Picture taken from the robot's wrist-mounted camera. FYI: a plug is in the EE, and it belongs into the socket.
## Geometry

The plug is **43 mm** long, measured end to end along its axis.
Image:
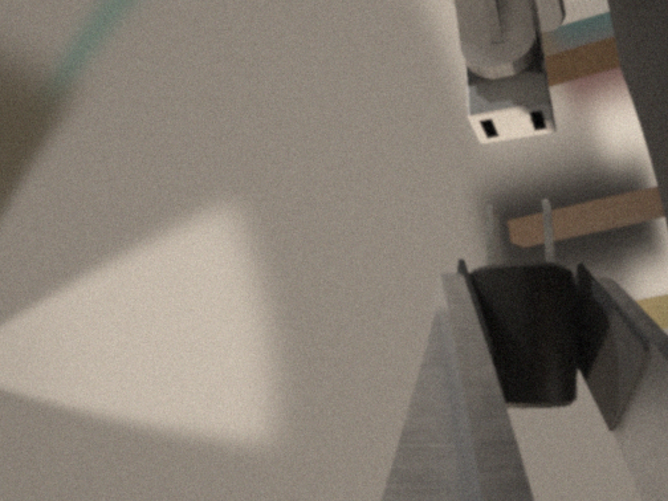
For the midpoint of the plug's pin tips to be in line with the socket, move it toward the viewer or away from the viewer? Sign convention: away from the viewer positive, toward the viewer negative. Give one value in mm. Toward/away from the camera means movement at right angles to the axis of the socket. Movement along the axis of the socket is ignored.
0

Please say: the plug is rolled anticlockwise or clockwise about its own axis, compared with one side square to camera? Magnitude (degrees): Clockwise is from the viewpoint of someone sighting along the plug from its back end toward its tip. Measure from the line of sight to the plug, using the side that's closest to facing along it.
Anticlockwise, 8.8°

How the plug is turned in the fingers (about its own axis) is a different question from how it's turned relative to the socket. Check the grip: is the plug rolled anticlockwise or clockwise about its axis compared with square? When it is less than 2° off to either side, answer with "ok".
Anticlockwise

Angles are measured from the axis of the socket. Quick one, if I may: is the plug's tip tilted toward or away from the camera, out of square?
Toward

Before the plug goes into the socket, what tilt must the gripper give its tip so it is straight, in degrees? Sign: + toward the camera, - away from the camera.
-4.9°

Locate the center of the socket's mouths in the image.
[513, 124]

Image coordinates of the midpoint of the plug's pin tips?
[519, 207]

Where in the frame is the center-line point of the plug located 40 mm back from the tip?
[523, 388]

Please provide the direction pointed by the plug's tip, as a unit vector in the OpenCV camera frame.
[0.04, -0.97, 0.23]

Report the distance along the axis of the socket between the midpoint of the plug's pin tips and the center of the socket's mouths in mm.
23 mm

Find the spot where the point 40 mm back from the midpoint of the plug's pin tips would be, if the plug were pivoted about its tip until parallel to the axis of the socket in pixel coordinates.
[524, 388]

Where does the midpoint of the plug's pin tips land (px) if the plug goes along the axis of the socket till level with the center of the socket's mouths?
[512, 124]
